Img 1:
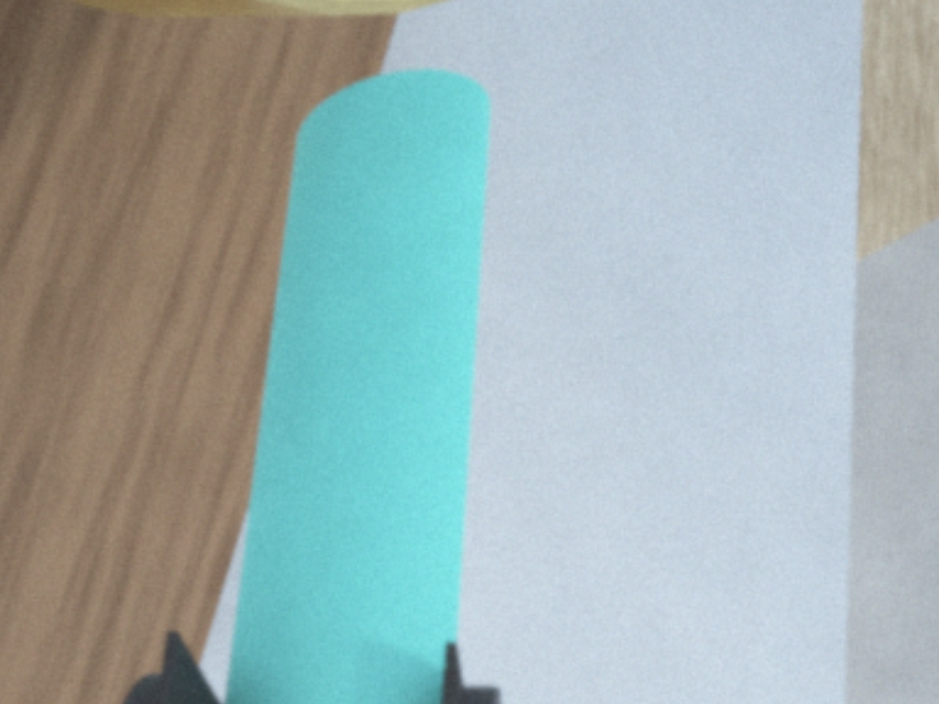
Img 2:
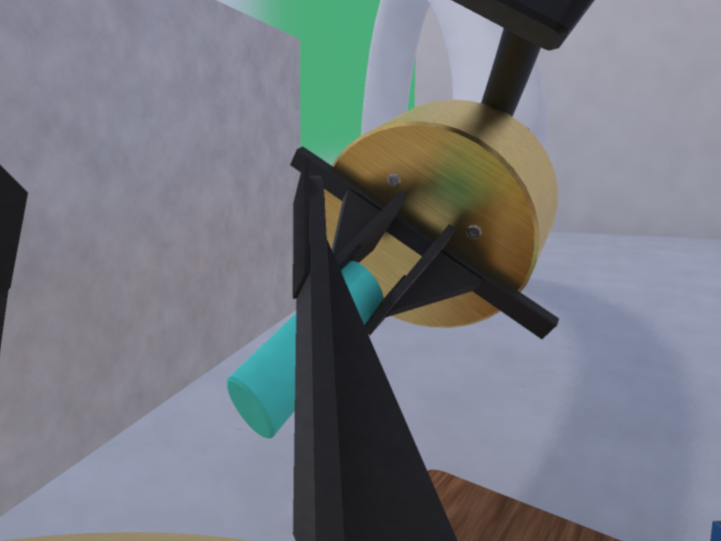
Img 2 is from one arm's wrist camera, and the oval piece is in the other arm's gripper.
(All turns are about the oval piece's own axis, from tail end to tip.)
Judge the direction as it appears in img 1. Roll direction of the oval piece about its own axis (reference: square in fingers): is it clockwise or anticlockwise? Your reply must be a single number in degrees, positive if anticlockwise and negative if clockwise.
24

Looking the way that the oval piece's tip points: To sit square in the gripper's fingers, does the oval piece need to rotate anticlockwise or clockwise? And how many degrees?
24° clockwise

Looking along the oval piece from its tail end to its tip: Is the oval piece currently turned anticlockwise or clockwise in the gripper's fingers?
Anticlockwise

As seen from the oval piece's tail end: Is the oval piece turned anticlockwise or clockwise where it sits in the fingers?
Anticlockwise
